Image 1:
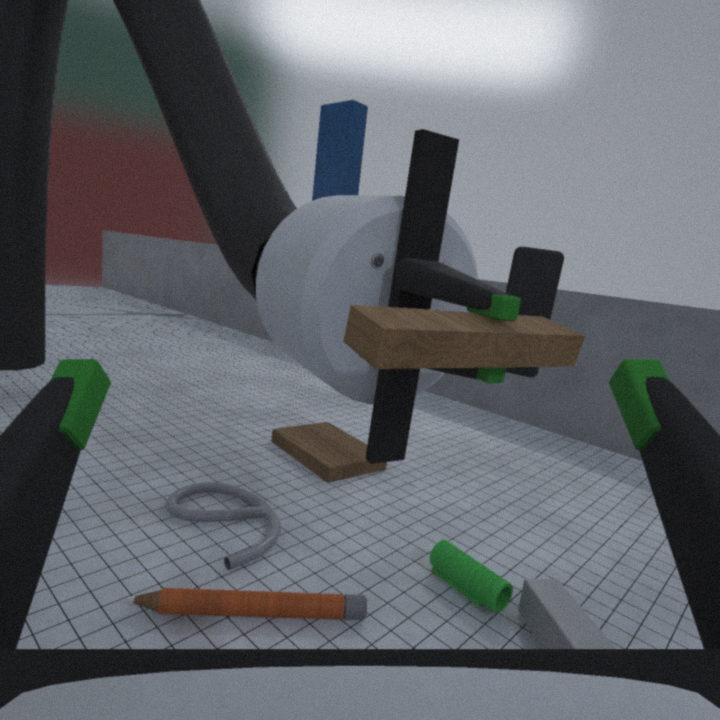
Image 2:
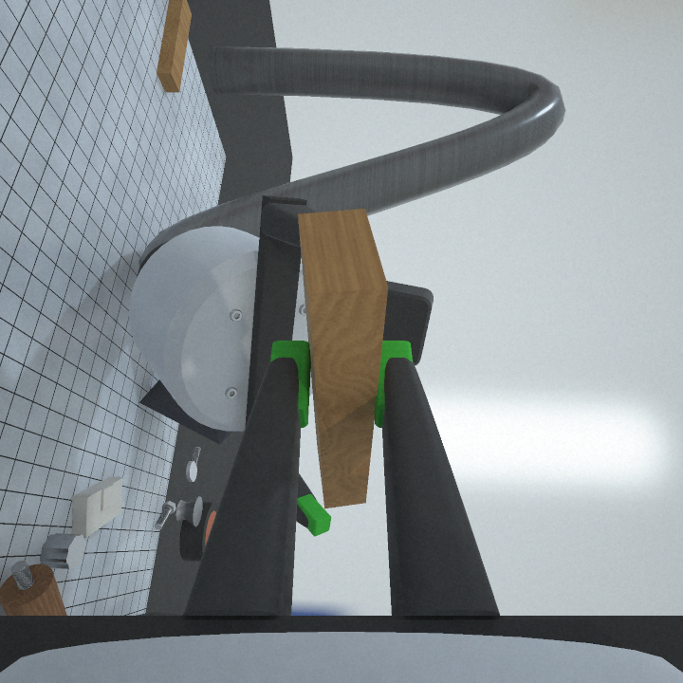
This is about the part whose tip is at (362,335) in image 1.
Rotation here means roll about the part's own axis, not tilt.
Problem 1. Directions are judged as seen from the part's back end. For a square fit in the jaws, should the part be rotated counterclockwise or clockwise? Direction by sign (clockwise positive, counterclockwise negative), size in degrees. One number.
8
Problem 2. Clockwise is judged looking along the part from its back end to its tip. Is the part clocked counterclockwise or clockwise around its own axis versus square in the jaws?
Counterclockwise
